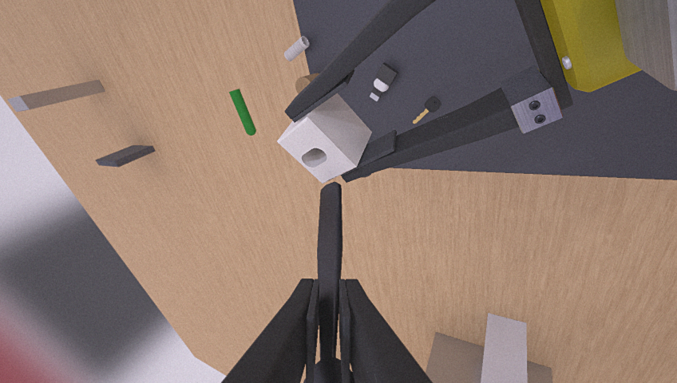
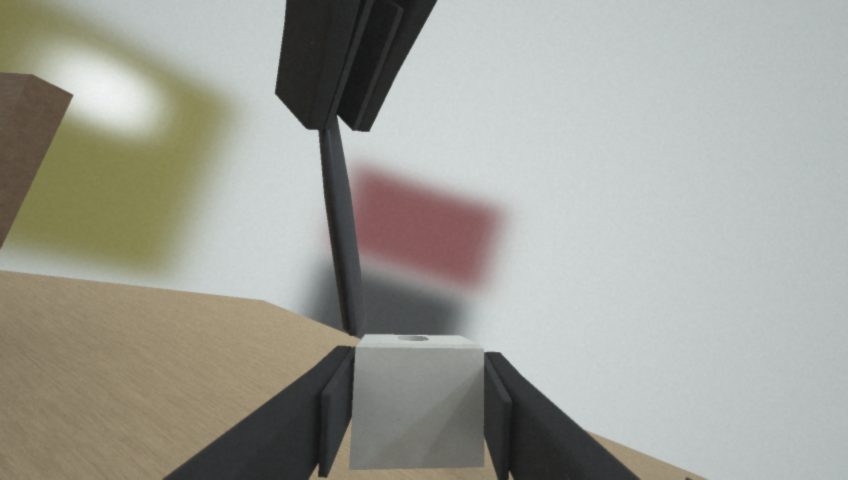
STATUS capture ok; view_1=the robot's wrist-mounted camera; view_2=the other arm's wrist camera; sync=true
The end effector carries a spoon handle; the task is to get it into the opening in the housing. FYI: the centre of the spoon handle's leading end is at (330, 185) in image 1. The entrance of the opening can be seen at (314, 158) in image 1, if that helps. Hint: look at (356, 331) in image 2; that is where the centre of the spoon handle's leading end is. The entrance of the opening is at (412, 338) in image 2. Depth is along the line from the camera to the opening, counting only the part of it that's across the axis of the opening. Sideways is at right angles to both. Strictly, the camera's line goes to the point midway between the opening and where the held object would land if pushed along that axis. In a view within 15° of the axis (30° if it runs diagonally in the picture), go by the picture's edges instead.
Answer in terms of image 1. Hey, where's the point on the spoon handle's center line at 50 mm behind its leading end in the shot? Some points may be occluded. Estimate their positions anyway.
(329, 245)
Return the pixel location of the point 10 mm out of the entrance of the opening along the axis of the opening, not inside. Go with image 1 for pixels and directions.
(307, 168)
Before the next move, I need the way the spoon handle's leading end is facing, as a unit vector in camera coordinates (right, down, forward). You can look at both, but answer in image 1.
[-0.01, -0.66, 0.75]
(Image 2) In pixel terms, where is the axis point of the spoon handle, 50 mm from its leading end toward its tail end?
(339, 203)
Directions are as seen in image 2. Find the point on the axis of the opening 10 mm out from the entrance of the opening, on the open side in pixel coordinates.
(413, 311)
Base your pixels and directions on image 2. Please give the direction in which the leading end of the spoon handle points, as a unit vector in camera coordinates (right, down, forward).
[0.09, 0.98, 0.18]
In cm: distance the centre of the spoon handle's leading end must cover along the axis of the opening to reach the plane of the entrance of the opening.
0.2 cm
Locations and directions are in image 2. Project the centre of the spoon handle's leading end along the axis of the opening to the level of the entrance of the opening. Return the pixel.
(355, 335)
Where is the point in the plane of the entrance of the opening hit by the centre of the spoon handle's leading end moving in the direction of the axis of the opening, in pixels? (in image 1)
(331, 183)
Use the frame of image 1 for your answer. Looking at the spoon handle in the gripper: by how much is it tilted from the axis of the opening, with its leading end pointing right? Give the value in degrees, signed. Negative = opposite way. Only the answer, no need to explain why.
-15
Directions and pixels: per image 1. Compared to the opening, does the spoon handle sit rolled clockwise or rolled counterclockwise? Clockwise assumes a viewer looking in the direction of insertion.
Clockwise
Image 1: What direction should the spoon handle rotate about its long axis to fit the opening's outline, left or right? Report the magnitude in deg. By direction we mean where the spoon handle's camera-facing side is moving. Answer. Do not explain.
Left, 18°
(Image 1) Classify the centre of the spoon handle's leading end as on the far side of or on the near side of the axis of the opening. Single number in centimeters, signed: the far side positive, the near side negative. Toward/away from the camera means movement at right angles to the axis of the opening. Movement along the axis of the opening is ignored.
1.4
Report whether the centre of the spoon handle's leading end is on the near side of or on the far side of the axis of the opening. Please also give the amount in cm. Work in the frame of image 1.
Far side, 1.4 cm
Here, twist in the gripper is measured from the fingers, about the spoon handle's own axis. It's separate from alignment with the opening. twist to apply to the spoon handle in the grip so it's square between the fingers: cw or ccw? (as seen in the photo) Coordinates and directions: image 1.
cw
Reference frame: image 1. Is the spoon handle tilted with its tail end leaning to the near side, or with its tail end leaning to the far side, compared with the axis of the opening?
Near side
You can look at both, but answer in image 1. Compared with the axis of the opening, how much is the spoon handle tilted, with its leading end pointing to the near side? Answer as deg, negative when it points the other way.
-15
